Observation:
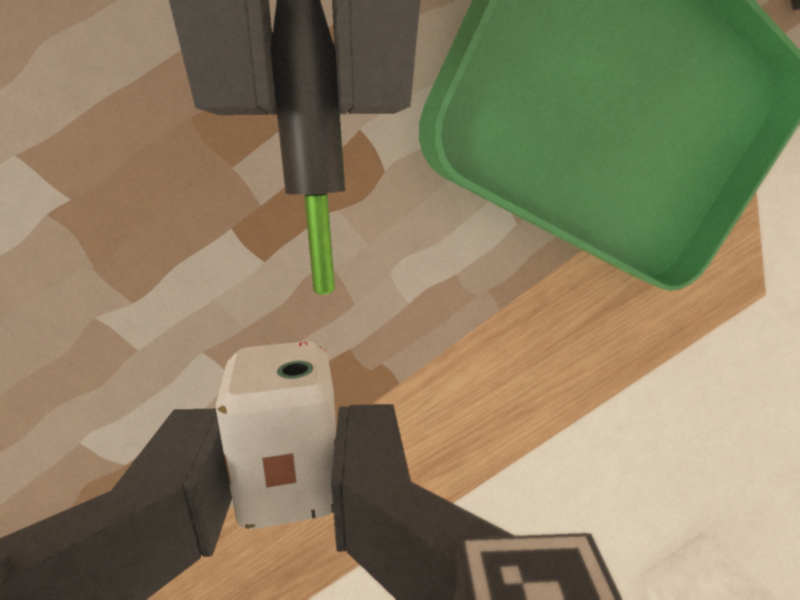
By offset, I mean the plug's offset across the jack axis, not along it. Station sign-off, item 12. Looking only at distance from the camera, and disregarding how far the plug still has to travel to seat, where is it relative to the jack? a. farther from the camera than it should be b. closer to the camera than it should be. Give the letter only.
a
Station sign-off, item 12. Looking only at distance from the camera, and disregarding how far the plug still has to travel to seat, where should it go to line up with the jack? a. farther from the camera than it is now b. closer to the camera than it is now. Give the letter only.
b
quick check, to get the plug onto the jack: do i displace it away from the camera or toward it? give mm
toward the camera, 8.3 mm
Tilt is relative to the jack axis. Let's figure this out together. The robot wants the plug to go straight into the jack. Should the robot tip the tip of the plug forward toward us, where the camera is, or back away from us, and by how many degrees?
Back away from us, 4 degrees.
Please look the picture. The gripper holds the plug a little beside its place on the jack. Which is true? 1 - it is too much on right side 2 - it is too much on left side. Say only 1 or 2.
1
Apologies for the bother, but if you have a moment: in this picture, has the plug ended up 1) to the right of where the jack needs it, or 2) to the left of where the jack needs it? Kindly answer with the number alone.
1
